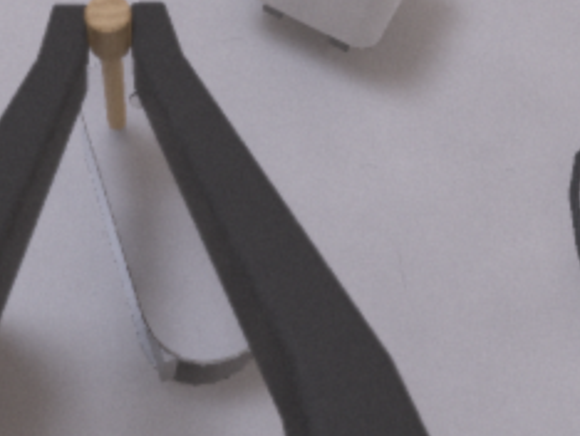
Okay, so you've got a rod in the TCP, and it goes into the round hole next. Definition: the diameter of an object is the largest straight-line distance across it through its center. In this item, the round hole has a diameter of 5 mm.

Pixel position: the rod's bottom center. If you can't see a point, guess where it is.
(117, 121)
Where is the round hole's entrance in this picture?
(138, 100)
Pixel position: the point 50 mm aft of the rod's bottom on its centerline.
(107, 11)
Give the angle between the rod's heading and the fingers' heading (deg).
62°
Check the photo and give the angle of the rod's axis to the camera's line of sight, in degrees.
25°
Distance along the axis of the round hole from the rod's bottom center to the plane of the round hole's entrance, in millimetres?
3 mm
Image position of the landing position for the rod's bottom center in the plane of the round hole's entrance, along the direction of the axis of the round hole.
(117, 127)
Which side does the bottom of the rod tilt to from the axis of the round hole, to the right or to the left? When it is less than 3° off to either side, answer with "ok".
ok
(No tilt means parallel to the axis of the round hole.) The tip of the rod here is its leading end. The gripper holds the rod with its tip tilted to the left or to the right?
The tip is tilted to the right.
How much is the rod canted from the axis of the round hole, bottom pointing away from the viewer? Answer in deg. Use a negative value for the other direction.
4
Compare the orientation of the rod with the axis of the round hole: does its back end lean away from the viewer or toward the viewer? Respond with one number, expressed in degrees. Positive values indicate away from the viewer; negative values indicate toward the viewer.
-4
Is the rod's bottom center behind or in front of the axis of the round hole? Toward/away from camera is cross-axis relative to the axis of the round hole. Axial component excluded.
In front
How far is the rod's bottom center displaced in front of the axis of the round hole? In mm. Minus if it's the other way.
8
